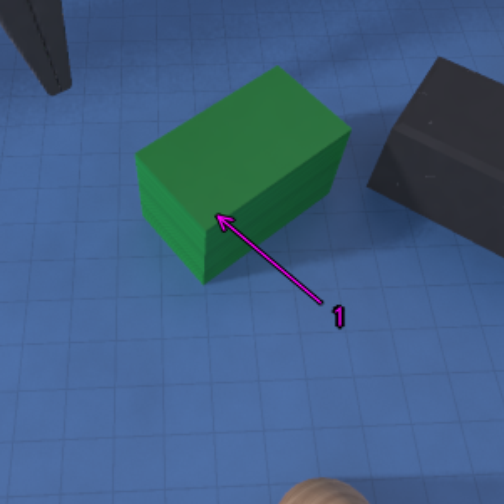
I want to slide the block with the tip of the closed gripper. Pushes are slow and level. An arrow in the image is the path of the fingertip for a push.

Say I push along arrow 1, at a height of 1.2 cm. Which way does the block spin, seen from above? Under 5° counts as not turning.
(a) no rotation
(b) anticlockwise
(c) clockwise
c
